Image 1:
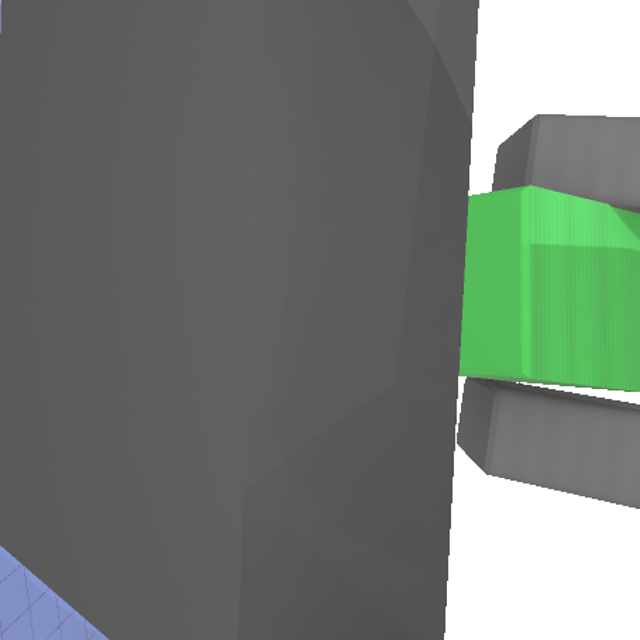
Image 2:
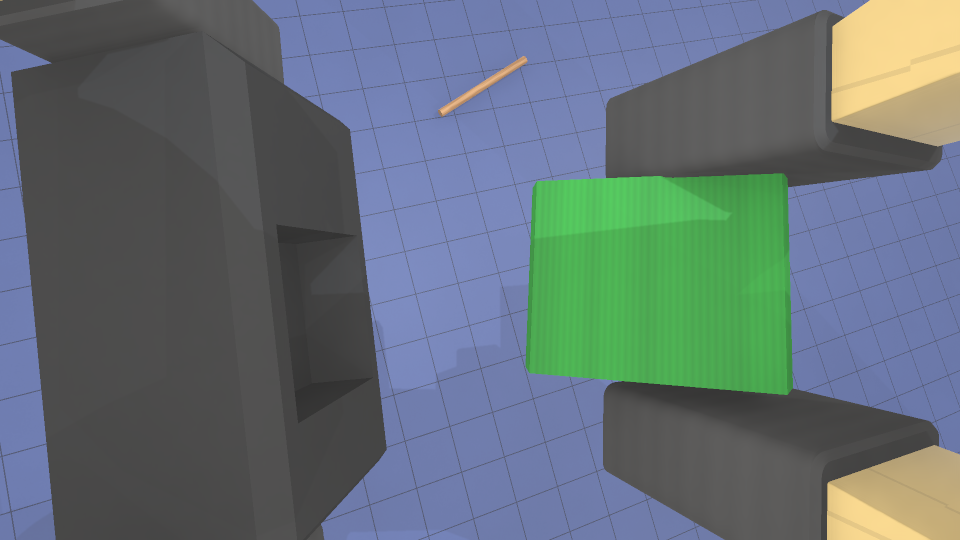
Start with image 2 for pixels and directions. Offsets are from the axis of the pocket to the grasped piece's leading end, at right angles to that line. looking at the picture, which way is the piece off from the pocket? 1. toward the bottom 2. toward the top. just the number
2
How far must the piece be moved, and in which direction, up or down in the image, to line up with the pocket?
1 mm down
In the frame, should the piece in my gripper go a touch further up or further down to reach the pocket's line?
down
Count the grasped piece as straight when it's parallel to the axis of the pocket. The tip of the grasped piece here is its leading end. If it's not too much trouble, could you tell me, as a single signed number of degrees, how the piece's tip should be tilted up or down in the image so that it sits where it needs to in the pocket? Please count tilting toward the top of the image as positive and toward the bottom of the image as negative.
-8°
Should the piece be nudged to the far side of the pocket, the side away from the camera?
No
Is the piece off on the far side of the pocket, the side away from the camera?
Yes
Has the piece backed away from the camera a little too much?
Yes
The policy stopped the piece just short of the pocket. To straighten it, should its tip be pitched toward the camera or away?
Its tip should be pitched toward the camera.
